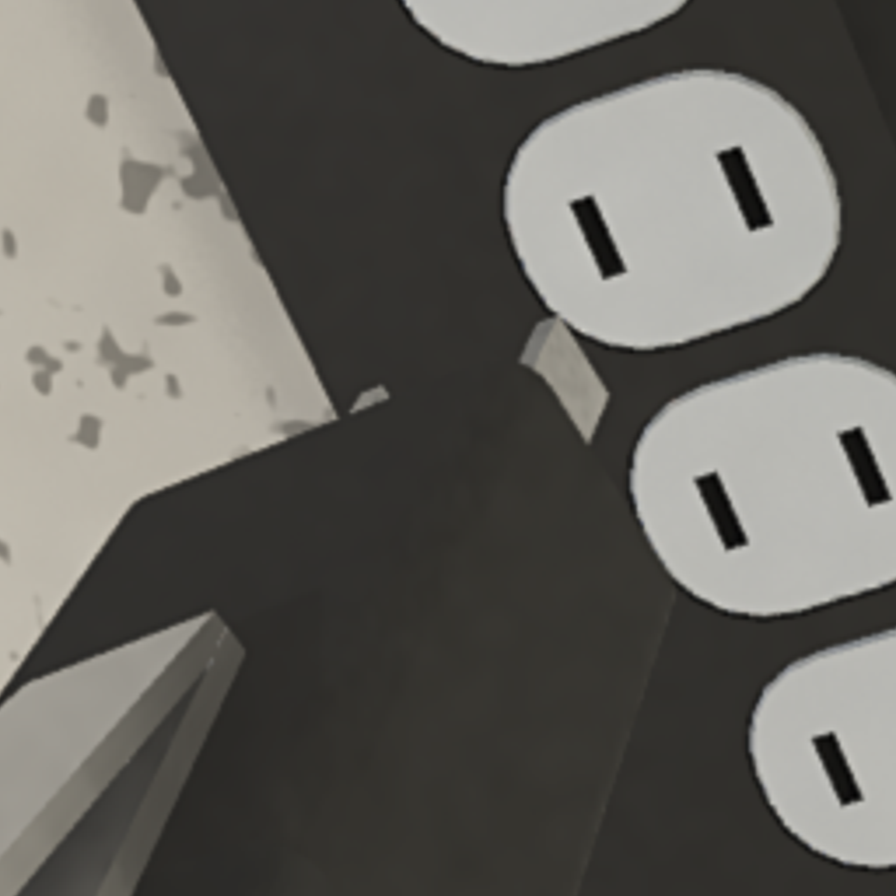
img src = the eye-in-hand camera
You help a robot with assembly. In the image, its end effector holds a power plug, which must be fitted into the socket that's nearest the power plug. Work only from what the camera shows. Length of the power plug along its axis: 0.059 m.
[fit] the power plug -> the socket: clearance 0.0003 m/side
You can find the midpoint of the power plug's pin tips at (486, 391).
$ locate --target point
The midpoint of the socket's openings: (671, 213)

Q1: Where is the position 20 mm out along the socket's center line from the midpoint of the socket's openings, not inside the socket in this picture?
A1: (598, 314)
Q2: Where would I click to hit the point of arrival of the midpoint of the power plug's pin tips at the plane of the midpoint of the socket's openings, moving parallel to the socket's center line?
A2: (657, 170)
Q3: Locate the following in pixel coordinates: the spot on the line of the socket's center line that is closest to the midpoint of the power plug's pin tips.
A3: (504, 443)
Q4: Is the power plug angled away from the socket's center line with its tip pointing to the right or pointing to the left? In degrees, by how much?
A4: Left, 3°
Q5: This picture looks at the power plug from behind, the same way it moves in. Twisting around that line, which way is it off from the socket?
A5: Counterclockwise.
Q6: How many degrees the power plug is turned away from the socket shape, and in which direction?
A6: 4° counterclockwise
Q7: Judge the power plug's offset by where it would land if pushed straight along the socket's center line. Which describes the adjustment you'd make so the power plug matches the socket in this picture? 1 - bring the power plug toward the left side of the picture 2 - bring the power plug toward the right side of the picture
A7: 2
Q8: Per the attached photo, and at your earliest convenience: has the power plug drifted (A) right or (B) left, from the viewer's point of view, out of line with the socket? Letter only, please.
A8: B
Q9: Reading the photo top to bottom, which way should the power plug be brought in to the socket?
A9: Toward the bottom
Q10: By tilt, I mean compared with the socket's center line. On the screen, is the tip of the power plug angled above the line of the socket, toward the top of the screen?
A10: Yes
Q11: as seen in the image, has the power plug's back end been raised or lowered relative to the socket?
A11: it's been lowered.
